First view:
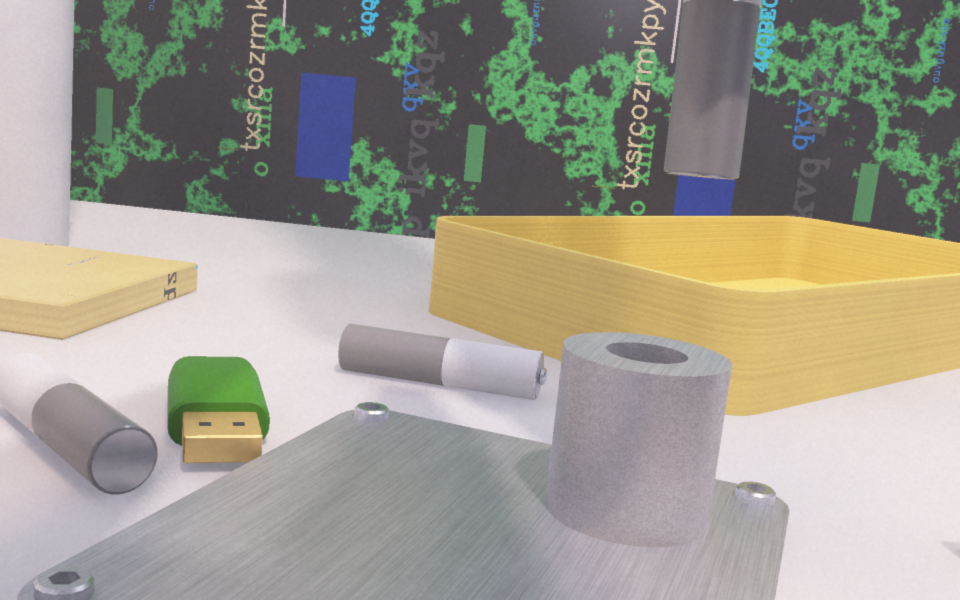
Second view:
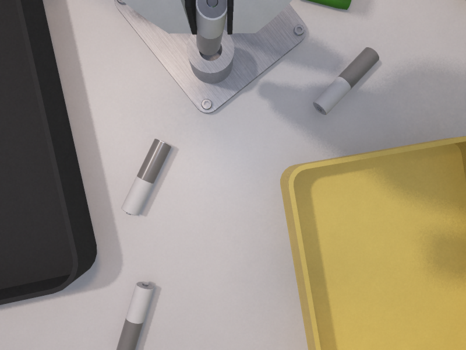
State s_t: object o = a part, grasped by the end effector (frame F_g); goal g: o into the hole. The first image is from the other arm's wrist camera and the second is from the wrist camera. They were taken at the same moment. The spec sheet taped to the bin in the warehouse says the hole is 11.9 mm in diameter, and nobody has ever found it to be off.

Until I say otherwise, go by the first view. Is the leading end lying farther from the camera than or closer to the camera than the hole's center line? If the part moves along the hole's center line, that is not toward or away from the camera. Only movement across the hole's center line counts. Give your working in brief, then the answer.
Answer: The first view: leading end at (700, 176), hole at (646, 352)
The second view: leading end at (208, 43), hole at (210, 49)
Let g be the gap along the axis, d the offset away from the first view's camera, and s the offset to the right in the first view
s ≈ 4.2 mm
In the first view it looks 25.8 mm out along the axis: 0.97 g + 0.23 d = 25.8
In the second view it looks 2.4 mm out along the axis: 0.3 g - 0.71 d - 0.64 s = 2.4
Solving: g = 25.7 mm, d = 3.7 mm
=> Farther
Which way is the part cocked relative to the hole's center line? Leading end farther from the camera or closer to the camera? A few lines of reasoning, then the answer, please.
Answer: Leading end at (700, 176)
20 mm back along its center line: (718, 32)
If it were straight, that would be at (720, 31)
The difference has a component of 1.0 px farther from the camera
At about 0.67 px/mm, that's 1.0 / 0.67 = 1.5 mm
Its tail end leans asin(1.5 / 20) = 4° that way, so its leading end points closer to the camera
=> Closer
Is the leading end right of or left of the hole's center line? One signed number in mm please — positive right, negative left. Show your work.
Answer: Leading end at (700, 176), hole at (646, 352)
Gap along the axis ≈ 25.6 mm
Pushed straight in, it lands at (676, 351)
Its miss has a component of 29.5 px right
Scale that way ≈ 7.0 px/mm
Offset = 29.5 / 7.0 = 4.2 mm
=> 4.2
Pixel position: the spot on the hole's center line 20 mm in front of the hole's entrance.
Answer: (664, 214)
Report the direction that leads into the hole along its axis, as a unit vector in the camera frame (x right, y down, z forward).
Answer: [-0.09, 0.98, 0.19]
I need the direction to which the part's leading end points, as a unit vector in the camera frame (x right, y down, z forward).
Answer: [-0.09, 0.99, 0.12]
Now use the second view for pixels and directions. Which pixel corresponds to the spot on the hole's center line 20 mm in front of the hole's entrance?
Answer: (209, 35)
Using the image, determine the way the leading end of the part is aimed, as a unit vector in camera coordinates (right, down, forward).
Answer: [-0.09, -0.06, 0.99]
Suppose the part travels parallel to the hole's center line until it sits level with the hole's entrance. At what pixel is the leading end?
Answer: (210, 60)
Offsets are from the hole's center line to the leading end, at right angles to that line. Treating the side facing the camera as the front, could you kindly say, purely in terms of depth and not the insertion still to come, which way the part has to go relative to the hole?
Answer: Toward the back
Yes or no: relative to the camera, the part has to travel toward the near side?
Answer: No
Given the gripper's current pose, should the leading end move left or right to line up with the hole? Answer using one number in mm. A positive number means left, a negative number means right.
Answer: -0.7
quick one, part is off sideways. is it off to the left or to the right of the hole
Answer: to the left
